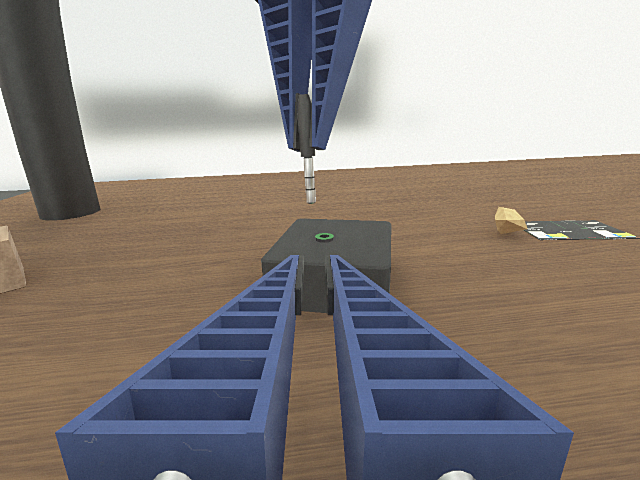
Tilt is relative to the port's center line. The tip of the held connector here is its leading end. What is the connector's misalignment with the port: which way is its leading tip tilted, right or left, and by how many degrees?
Right, 2 degrees

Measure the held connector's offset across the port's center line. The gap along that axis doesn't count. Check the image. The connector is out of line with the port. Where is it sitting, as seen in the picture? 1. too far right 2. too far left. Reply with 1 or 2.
2

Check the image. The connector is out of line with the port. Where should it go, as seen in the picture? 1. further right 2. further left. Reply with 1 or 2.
1
